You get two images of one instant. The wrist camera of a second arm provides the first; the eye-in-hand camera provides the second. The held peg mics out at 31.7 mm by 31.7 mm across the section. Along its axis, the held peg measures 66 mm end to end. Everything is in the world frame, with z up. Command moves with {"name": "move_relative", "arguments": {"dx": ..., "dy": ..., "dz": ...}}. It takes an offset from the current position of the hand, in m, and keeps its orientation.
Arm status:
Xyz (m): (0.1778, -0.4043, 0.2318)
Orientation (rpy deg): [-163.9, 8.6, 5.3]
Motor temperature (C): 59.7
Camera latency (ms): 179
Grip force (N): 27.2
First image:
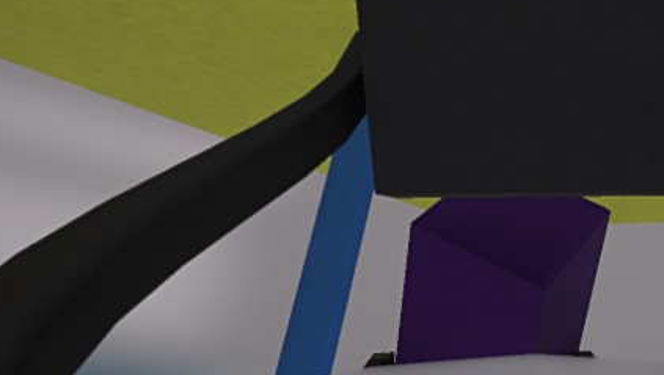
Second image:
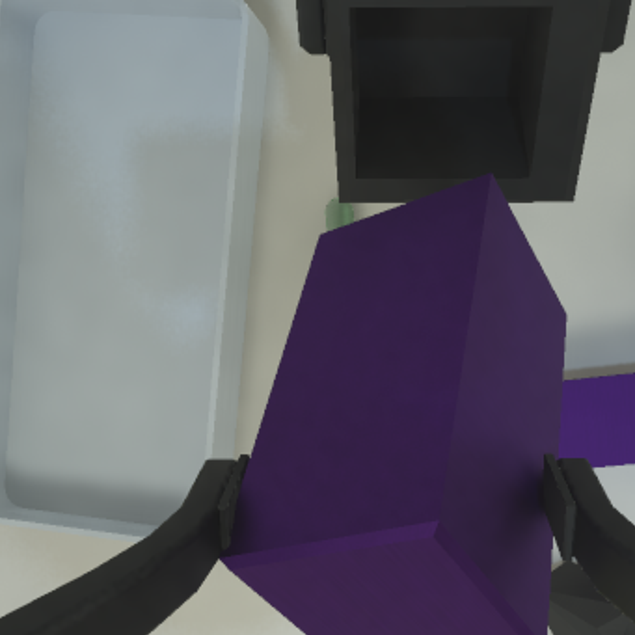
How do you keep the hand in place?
{"name": "move_relative", "arguments": {"dx": 0.0000, "dy": 0.0000, "dz": 0.0000}}
